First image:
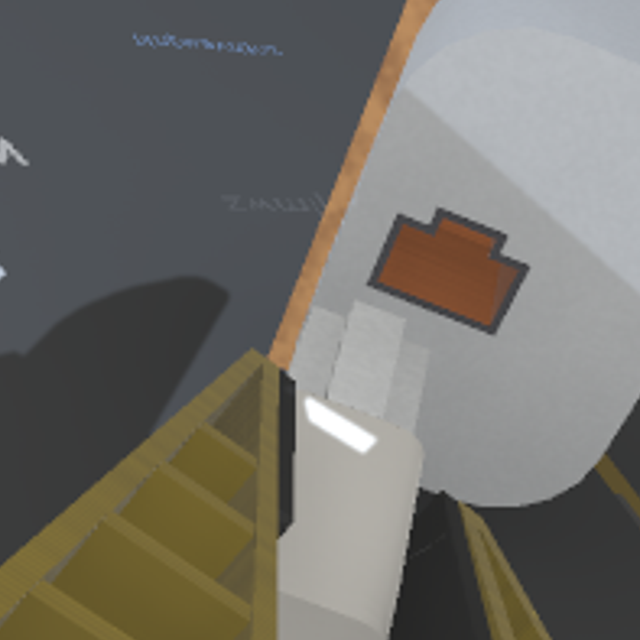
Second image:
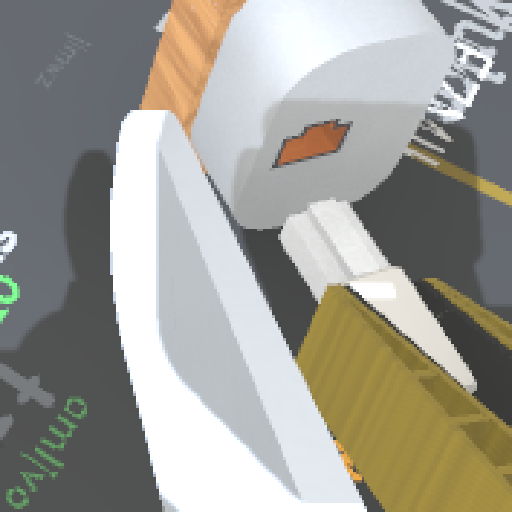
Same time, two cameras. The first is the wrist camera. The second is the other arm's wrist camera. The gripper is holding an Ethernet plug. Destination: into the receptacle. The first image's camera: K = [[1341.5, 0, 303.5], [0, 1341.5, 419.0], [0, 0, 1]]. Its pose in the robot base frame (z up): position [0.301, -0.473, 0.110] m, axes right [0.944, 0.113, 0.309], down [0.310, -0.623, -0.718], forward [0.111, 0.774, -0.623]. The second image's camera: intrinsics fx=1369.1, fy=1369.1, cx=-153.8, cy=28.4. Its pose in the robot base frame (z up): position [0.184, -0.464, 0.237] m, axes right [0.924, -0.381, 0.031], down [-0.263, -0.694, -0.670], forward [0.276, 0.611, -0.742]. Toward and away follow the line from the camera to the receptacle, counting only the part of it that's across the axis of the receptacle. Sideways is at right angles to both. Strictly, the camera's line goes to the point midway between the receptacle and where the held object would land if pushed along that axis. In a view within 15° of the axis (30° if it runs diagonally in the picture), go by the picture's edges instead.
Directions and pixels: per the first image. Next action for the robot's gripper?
Move the Ethernet plug 0.61 cm right and 0.33 cm towards the camera. Then push it straight in.
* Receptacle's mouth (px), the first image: (447, 275)
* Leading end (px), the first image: (360, 352)
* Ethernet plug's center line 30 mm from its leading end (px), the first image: (300, 575)
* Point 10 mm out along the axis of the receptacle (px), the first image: (434, 330)
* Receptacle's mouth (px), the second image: (312, 145)
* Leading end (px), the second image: (311, 218)
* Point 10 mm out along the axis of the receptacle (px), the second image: (340, 189)
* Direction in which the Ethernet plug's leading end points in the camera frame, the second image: [-0.31, -0.72, 0.62]
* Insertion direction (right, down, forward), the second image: [-0.29, -0.72, 0.63]
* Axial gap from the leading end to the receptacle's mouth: 1.18 cm
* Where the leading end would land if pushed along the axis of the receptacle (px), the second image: (278, 166)
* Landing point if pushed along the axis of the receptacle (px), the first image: (380, 288)
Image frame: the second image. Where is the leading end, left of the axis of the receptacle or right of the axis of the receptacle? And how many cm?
Left, 0.70 cm
